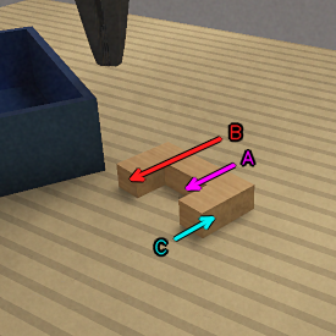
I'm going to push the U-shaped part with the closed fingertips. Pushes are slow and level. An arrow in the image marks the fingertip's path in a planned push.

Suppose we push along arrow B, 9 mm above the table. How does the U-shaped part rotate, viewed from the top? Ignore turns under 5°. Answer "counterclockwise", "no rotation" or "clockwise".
counterclockwise
